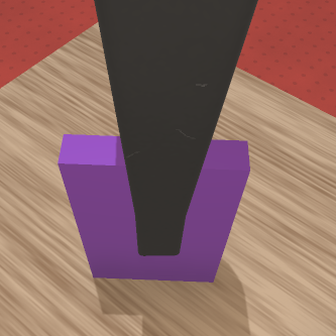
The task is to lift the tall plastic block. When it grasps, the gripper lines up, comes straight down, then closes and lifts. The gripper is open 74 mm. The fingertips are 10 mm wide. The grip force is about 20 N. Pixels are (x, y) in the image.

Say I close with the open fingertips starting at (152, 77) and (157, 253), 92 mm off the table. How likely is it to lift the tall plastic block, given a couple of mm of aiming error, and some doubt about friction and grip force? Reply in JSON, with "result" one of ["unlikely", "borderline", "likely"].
{"result": "borderline"}
